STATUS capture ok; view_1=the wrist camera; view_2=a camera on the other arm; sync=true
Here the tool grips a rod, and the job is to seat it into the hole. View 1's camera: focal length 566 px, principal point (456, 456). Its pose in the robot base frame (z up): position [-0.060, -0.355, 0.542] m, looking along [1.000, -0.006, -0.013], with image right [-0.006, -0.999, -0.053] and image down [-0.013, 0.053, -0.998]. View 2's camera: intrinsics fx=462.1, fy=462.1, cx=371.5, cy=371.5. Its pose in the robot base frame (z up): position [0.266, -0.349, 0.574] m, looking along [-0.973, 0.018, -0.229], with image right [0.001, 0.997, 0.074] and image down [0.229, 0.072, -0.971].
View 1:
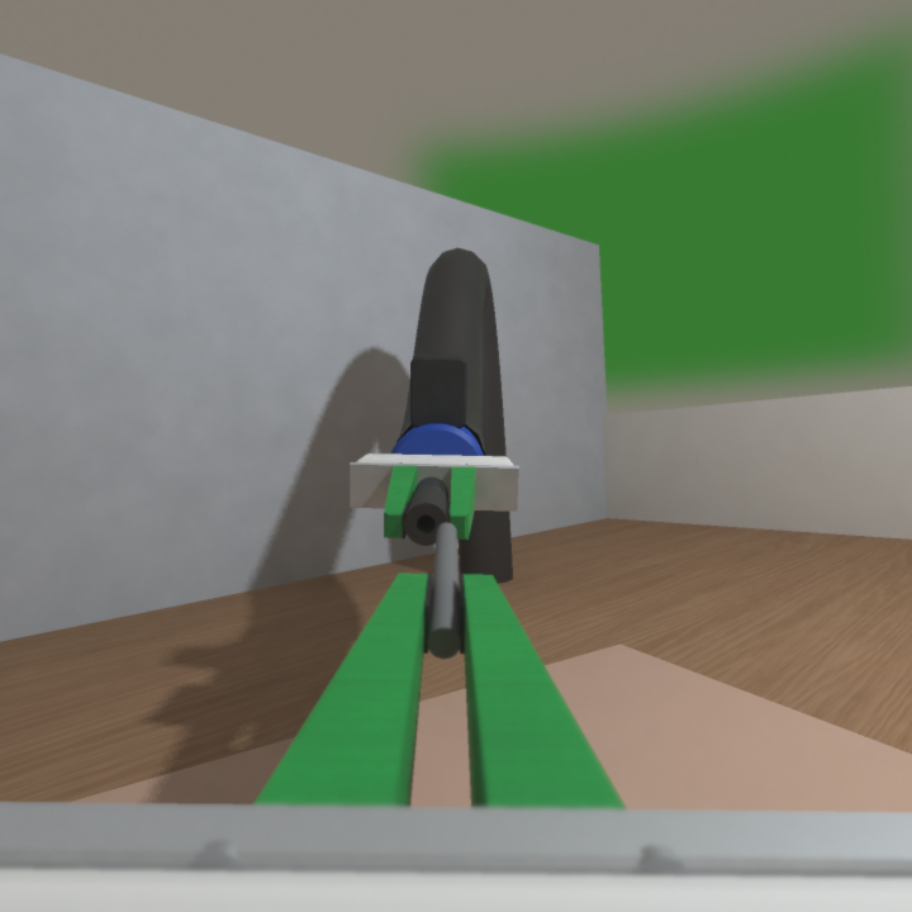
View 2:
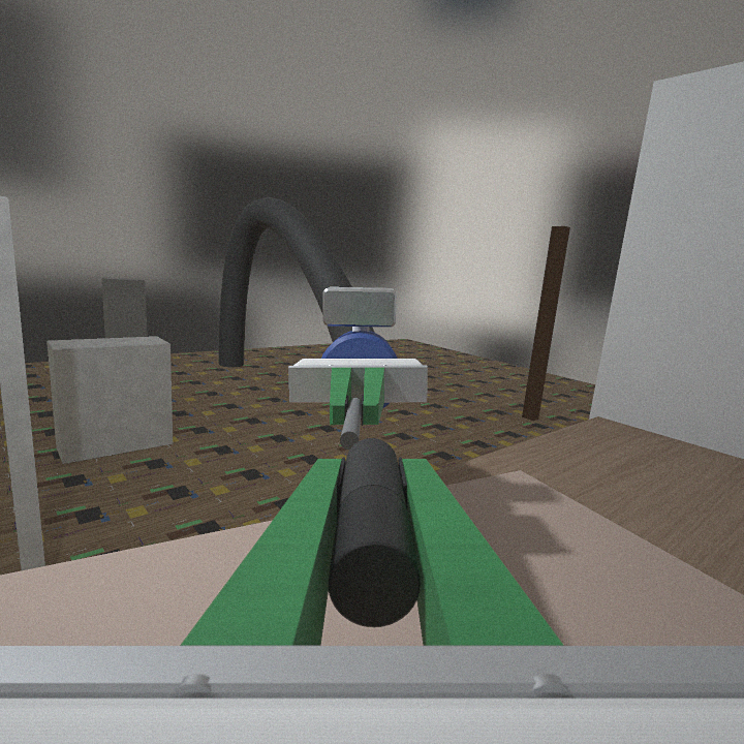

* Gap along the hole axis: 18 mm
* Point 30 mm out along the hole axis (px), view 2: (371, 436)
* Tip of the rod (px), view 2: (349, 440)
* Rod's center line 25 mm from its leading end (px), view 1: (446, 557)
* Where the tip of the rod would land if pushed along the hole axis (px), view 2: (346, 457)
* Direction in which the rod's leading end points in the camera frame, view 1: [-0.01, -0.15, 0.99]
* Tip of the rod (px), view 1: (446, 532)
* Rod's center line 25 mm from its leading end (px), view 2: (352, 425)
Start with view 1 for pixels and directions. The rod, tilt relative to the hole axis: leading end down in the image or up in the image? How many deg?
2° up
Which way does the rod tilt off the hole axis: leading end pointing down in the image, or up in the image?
Up
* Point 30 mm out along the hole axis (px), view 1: (421, 547)
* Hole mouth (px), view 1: (425, 524)
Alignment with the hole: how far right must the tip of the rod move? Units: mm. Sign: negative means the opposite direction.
-7
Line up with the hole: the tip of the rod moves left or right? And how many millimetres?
7 mm left
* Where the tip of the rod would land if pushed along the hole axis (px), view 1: (446, 519)
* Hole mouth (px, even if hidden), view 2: (371, 463)
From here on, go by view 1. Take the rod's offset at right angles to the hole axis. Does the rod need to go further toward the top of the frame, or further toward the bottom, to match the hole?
Further toward the bottom
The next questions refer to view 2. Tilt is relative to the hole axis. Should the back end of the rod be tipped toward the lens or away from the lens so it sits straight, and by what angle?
Toward the lens, 2°
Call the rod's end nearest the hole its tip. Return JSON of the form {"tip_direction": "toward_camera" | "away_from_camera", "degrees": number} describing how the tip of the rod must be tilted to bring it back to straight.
{"tip_direction": "away_from_camera", "degrees": 2}
